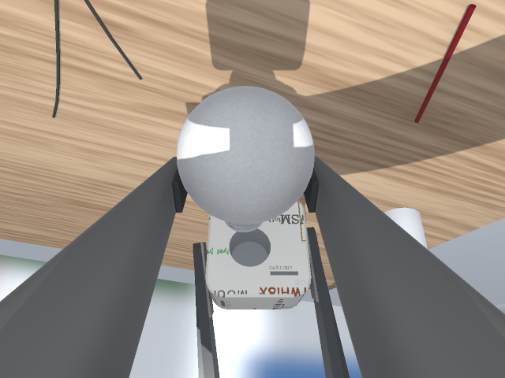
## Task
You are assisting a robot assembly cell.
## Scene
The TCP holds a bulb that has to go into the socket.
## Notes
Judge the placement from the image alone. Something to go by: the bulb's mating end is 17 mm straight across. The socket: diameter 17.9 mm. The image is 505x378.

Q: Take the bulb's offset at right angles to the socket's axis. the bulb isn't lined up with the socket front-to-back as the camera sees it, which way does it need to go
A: forward, toward the camera
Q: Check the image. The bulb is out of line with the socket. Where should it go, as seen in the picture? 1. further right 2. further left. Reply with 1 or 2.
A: 1
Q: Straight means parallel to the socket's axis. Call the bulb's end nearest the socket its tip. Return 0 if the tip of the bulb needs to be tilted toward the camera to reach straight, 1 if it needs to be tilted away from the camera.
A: 0
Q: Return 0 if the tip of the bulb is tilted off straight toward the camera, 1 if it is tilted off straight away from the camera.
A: 1
